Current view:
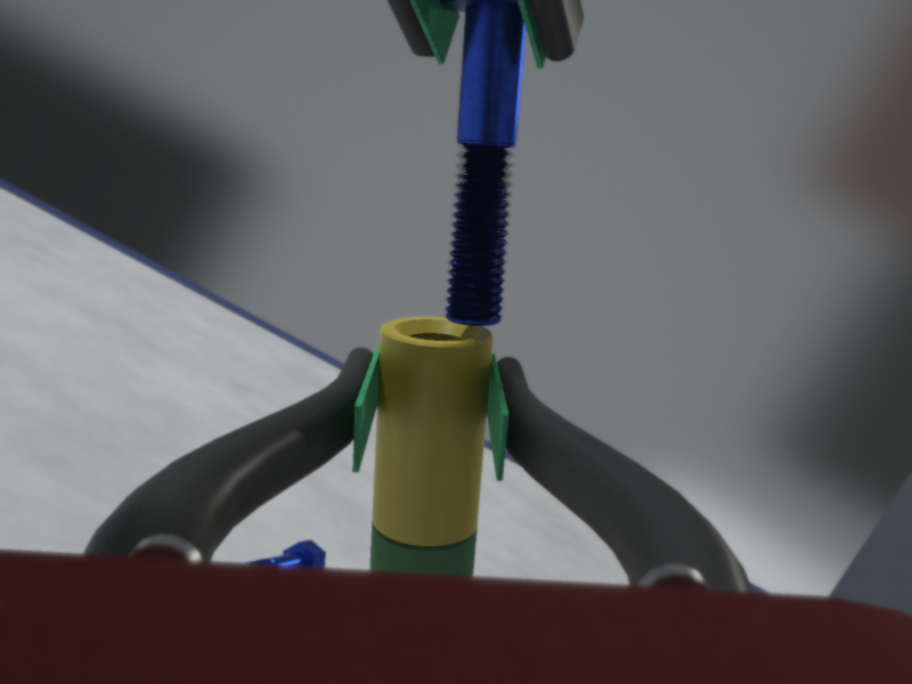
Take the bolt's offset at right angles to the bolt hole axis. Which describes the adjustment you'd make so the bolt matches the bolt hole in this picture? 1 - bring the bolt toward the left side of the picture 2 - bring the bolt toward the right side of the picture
1
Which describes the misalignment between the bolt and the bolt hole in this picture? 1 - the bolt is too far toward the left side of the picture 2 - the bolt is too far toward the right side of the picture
2
